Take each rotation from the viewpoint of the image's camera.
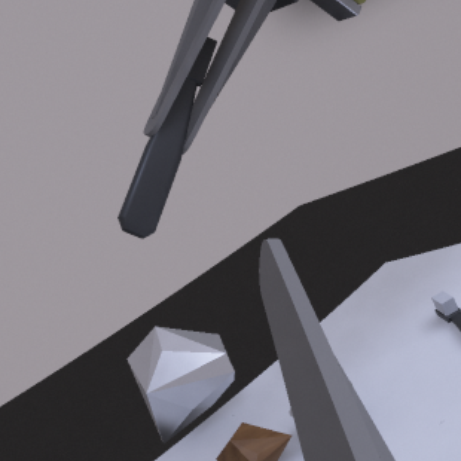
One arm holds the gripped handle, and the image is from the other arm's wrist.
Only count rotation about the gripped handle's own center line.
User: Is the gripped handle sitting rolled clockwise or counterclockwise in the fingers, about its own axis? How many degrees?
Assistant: counterclockwise, 17 degrees
